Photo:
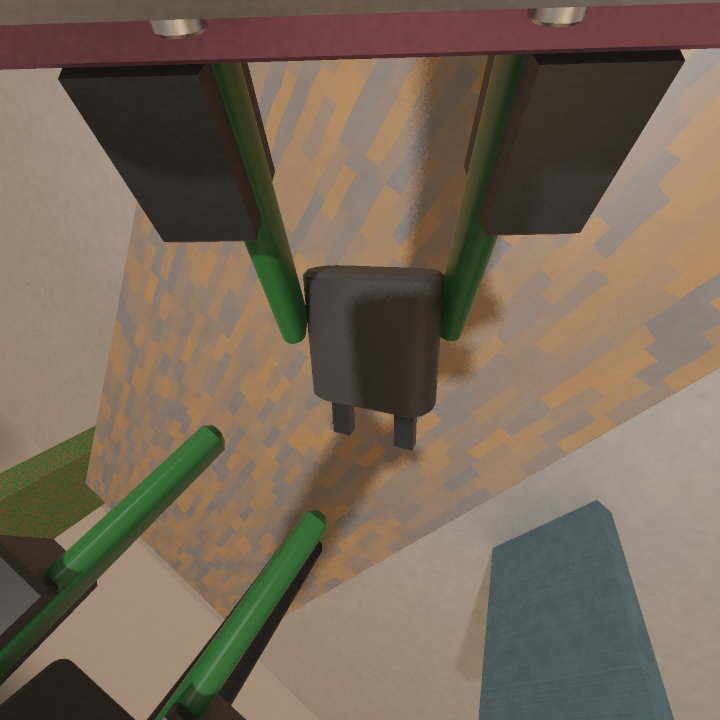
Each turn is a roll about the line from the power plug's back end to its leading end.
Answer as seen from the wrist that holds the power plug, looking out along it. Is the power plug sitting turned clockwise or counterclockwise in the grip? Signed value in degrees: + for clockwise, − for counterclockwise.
23
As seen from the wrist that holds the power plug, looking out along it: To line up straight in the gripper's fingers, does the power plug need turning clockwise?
no
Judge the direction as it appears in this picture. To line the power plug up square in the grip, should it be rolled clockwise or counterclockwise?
counterclockwise
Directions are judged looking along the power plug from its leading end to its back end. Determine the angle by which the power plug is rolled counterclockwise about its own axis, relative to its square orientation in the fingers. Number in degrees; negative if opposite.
23
